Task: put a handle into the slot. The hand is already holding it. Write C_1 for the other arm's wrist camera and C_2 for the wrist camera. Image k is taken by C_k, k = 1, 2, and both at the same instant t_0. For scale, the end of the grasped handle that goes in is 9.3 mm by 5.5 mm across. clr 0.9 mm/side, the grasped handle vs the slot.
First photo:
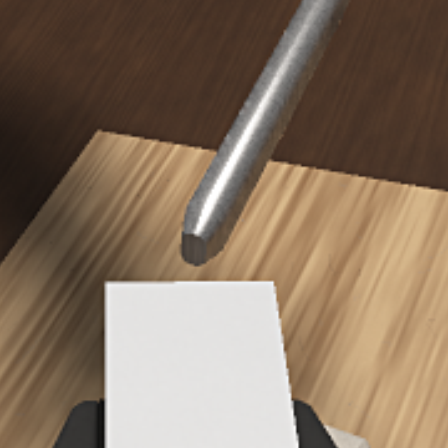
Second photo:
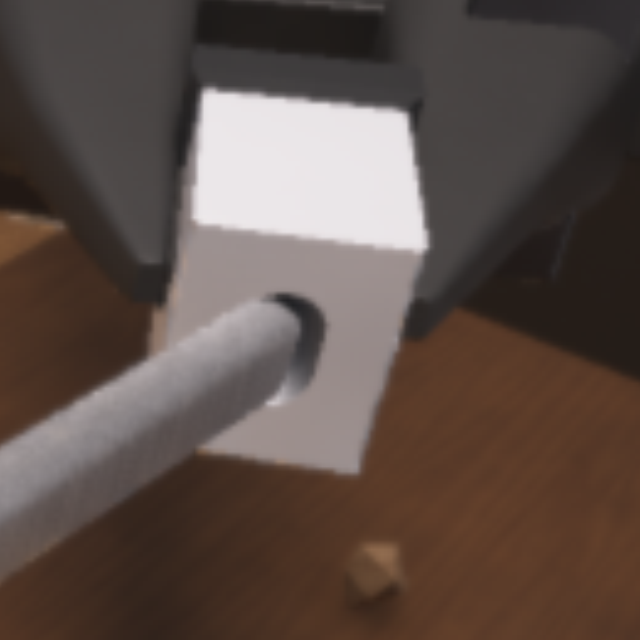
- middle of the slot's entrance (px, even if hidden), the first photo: (185, 345)
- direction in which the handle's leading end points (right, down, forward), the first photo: [-0.41, 0.71, -0.58]
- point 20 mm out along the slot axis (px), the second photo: (276, 450)
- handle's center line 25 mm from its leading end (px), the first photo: (258, 128)
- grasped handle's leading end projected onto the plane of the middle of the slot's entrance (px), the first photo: (198, 313)
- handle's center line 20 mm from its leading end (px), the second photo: (169, 407)
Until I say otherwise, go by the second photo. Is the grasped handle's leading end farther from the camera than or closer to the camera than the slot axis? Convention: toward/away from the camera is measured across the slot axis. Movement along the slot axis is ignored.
closer
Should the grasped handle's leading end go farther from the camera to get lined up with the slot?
yes
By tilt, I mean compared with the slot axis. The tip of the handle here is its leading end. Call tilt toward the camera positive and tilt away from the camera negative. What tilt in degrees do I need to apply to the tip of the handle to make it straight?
+9°
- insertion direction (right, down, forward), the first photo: [0.00, 0.73, -0.68]
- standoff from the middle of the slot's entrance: 1.09 cm
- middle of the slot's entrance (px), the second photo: (276, 350)
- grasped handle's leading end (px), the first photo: (193, 250)
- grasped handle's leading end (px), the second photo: (276, 340)
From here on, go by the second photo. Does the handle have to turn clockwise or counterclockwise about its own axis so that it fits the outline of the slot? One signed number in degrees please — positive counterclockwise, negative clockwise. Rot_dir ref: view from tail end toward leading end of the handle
0
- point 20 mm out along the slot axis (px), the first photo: (177, 234)
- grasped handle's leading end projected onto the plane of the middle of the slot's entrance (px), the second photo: (276, 290)
